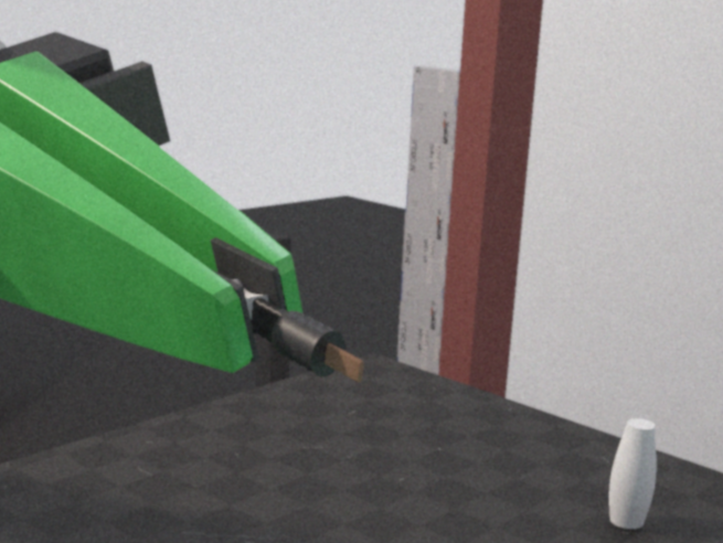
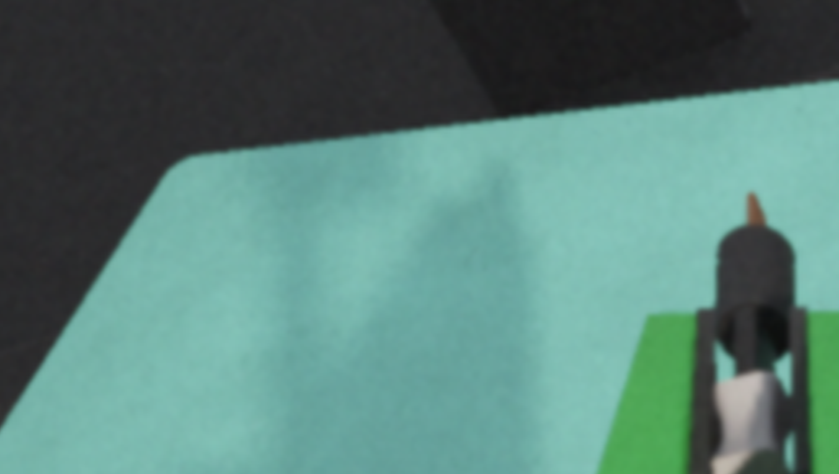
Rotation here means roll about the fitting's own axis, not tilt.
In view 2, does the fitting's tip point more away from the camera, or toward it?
Away

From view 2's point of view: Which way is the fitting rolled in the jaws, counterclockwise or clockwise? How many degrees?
Counterclockwise, 18 degrees

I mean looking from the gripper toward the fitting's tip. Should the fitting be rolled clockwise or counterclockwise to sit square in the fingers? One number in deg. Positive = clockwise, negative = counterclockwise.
18
